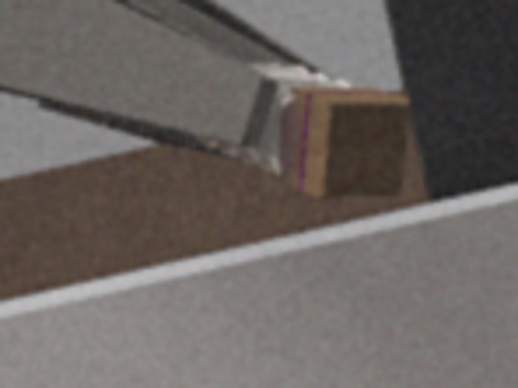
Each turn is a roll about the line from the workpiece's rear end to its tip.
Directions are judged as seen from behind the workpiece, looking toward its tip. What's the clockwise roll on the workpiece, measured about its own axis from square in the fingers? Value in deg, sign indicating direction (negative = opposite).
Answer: 16

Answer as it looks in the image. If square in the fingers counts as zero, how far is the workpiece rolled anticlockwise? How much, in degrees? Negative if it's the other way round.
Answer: 16

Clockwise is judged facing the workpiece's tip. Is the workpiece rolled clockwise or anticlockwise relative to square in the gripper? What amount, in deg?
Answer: anticlockwise, 16°

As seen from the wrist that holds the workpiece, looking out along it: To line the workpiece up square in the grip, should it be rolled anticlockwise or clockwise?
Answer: anticlockwise
